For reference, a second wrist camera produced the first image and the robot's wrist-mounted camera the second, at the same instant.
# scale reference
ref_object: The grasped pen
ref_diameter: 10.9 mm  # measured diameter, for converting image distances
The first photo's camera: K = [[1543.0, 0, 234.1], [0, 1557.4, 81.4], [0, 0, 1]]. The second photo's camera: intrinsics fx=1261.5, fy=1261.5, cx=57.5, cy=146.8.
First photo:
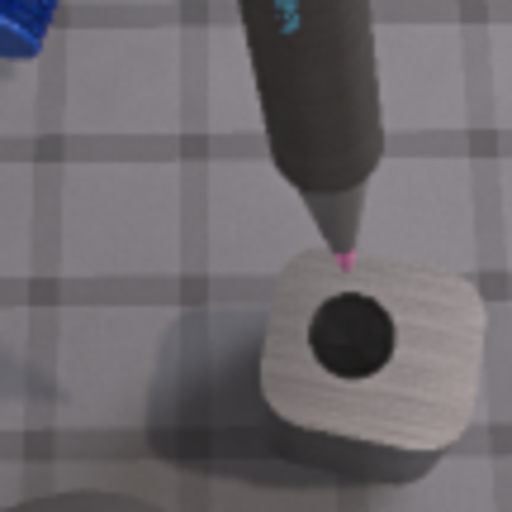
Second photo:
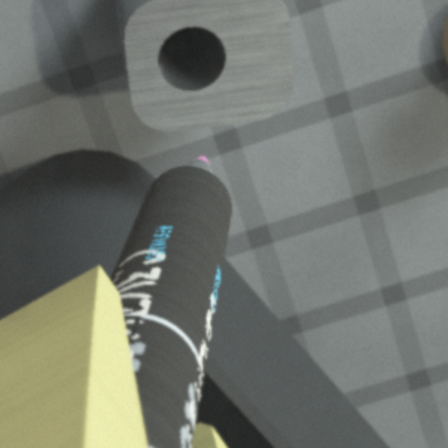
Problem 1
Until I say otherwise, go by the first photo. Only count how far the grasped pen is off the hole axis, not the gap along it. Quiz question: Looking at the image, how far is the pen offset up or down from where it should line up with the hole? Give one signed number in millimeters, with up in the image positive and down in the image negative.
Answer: -1 mm
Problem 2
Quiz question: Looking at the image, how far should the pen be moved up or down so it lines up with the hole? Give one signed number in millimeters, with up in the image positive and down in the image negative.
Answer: +1 mm
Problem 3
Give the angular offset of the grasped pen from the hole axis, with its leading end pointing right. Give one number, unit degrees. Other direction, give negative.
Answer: 7
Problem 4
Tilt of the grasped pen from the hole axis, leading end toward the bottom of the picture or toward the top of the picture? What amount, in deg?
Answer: down, 13°
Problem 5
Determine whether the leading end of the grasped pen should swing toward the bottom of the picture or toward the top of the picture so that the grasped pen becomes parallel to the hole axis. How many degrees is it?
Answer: up, 13°
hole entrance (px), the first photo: (352, 335)
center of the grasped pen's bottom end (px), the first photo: (346, 268)
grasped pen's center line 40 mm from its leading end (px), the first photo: (313, 55)
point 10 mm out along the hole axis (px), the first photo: (357, 318)
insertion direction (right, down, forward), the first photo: [0.00, 0.37, 0.93]
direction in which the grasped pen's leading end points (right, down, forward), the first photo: [0.13, 0.56, 0.82]
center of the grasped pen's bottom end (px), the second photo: (202, 159)
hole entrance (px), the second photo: (191, 59)
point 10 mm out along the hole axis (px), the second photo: (198, 79)
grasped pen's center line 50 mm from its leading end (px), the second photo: (168, 272)
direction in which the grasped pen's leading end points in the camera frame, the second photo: [0.18, -0.23, 0.96]
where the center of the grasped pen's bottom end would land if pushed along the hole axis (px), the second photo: (176, 70)
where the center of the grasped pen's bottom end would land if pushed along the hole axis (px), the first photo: (328, 344)
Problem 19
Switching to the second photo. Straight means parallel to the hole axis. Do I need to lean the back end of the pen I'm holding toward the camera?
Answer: No.
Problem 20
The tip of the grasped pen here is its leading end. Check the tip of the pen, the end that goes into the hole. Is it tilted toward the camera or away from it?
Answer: Away from it
